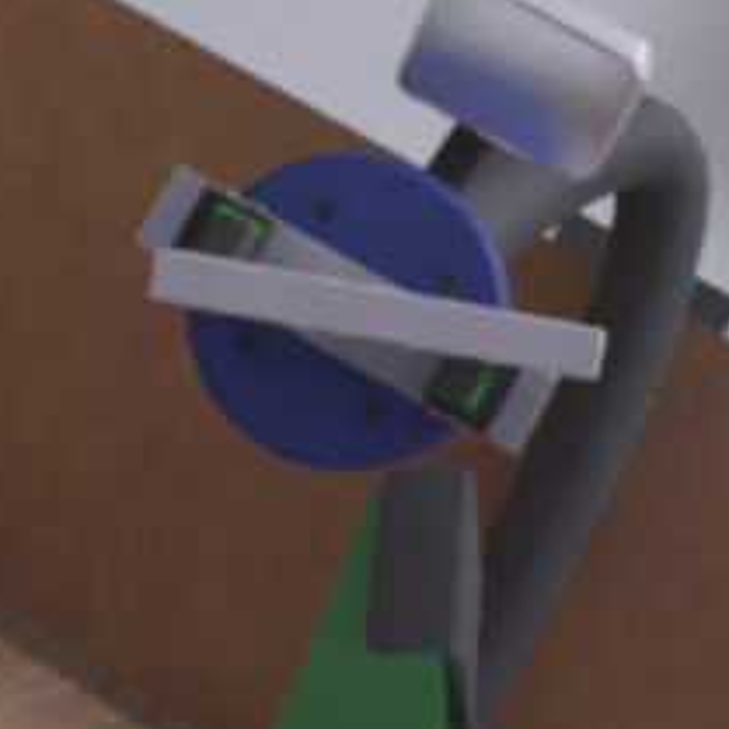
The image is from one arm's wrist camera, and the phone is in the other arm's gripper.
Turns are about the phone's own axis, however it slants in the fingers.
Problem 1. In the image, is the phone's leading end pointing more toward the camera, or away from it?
toward
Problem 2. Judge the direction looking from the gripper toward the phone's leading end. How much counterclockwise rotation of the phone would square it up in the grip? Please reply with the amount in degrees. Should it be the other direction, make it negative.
19
